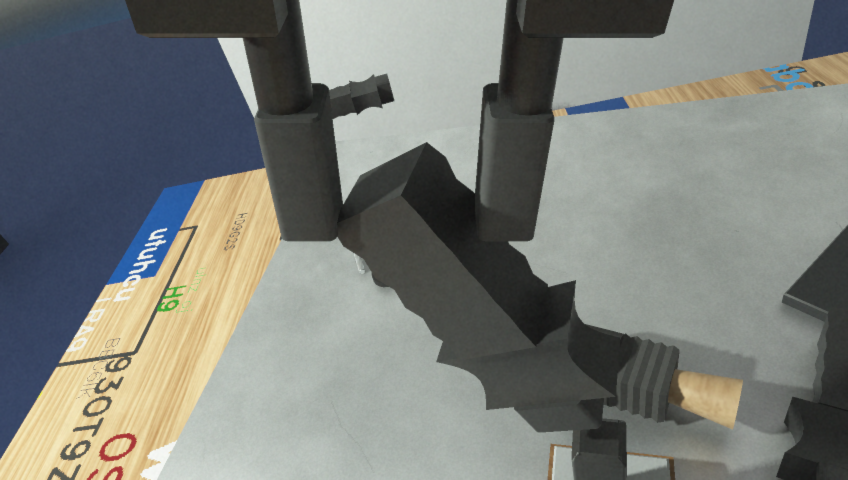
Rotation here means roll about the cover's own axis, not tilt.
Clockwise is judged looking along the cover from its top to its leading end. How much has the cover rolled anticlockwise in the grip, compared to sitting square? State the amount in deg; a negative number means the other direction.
-21
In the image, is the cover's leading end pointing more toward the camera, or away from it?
away
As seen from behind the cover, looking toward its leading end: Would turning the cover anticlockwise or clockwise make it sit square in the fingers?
anticlockwise
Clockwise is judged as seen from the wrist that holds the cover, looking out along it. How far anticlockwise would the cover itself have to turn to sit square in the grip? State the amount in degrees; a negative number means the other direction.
21
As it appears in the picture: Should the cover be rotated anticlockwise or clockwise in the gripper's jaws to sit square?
anticlockwise
